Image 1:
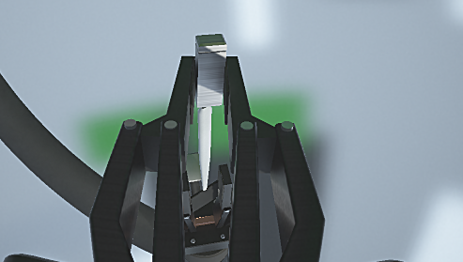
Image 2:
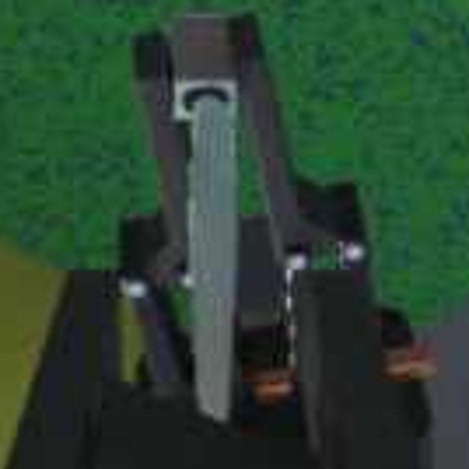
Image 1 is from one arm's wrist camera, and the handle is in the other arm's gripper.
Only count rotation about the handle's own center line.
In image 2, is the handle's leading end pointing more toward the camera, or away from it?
Away
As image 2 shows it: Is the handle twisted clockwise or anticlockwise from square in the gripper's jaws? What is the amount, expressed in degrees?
Clockwise, 25.1°
